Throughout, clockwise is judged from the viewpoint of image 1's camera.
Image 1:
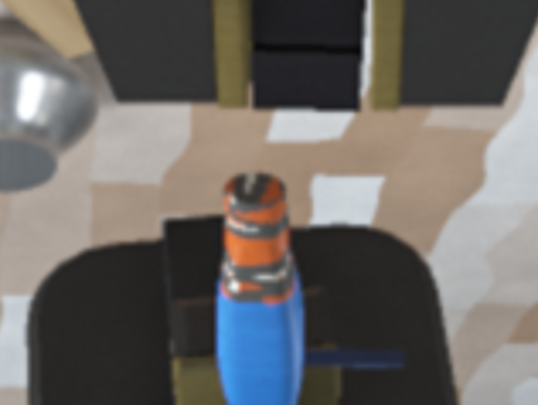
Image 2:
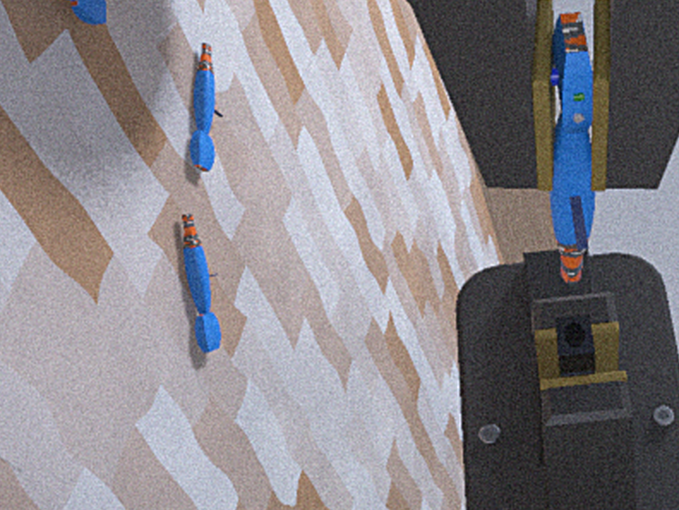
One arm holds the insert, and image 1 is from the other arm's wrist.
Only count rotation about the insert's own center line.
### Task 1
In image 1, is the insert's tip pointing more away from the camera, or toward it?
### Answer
Toward
